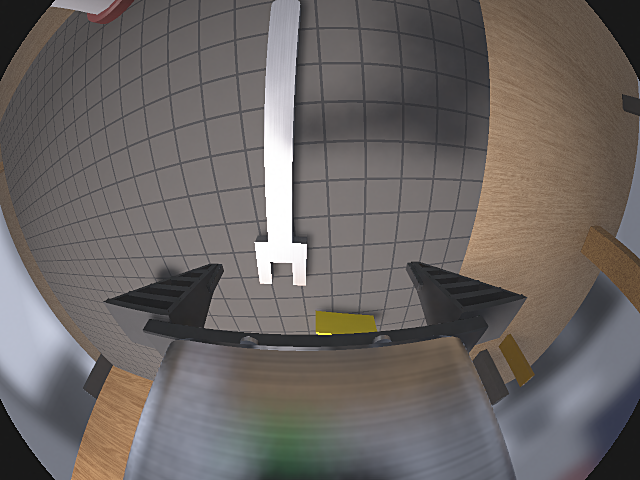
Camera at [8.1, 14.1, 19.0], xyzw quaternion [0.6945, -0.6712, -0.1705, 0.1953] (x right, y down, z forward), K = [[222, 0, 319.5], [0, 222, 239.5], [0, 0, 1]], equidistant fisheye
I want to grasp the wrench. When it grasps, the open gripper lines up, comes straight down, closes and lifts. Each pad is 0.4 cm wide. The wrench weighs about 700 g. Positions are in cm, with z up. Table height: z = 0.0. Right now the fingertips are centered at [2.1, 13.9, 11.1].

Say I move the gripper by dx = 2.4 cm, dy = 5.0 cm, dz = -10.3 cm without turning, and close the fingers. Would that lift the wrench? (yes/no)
yes
